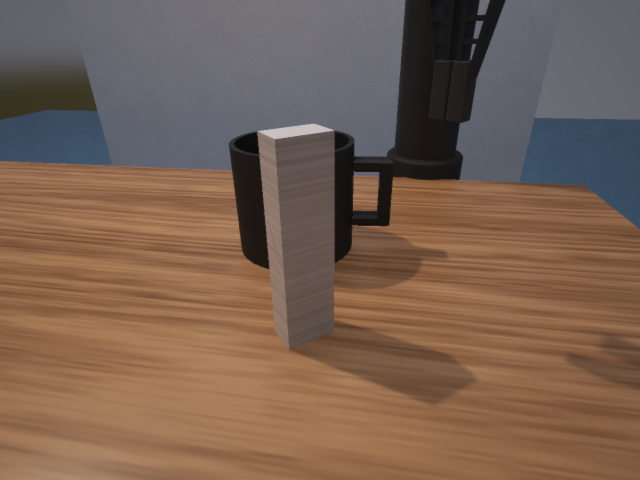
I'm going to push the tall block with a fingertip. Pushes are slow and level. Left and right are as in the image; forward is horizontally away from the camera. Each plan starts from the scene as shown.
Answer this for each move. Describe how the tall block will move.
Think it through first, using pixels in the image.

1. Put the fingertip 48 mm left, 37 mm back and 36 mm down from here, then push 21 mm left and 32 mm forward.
Center of mass: [300, 244]
Path: [343, 230] to [294, 201]
The push is 77 mm up, and the edge of the base is 9 mm past the center of mass.
Tipping takes table friction over about 0.1, and most tables have more.
Answer: It starts to tip over.

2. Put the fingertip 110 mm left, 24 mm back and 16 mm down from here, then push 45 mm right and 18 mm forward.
Center of mass: [300, 244]
Path: [188, 175] to [301, 161]
The push is 97 mm up, and the edge of the base is 14 mm past the center of mass.
Tipping takes table friction over about 0.1, and most tables have more.
Answer: It starts to tip over.
